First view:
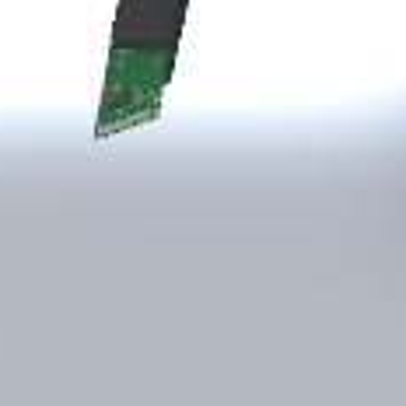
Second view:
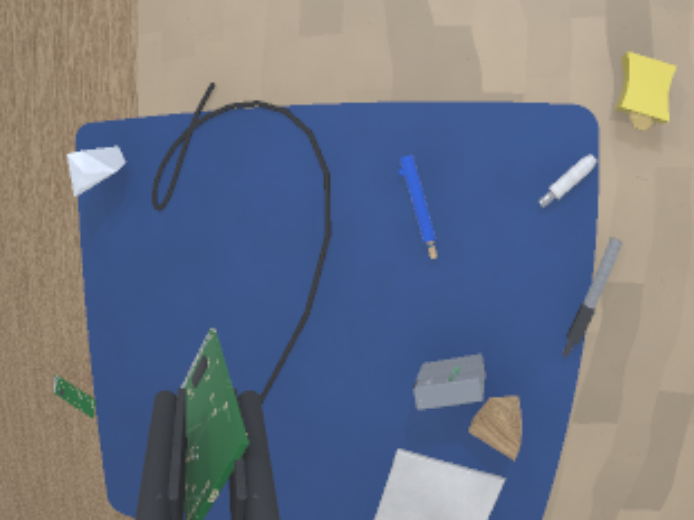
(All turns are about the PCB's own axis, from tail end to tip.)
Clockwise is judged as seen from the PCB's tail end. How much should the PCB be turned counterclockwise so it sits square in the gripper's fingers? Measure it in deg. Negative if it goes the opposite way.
+25
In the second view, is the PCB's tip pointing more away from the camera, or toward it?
away
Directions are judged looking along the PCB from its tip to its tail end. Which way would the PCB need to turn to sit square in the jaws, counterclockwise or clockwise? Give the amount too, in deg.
clockwise, 25 degrees
